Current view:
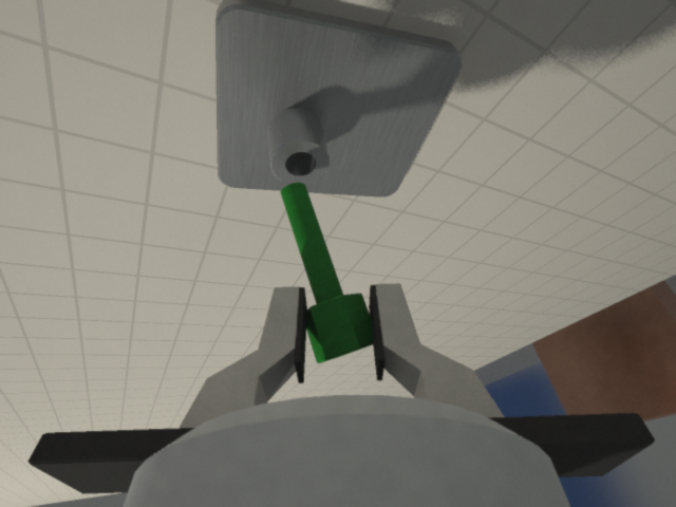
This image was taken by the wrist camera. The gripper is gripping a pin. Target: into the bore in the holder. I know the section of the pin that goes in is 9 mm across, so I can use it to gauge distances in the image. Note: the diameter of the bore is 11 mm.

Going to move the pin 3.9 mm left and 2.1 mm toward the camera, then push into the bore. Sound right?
Not yet. That move goes the wrong way. Tilt the pin's back end 10 deg left and 16 deg toward the camera, pivoting on its tip. Move the pin 3.9 mm right and 2.1 mm toward the camera. Then slide it straight in.
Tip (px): (293, 189)
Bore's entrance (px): (300, 164)
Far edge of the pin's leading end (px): (293, 196)
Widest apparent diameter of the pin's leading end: 26 px
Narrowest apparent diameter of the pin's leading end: 13 px
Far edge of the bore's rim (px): (302, 175)
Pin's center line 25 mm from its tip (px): (315, 255)
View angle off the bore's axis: 42 deg
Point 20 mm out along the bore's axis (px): (307, 206)
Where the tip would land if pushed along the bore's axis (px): (290, 170)
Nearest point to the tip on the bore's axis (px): (303, 183)
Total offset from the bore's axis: 4.4 mm
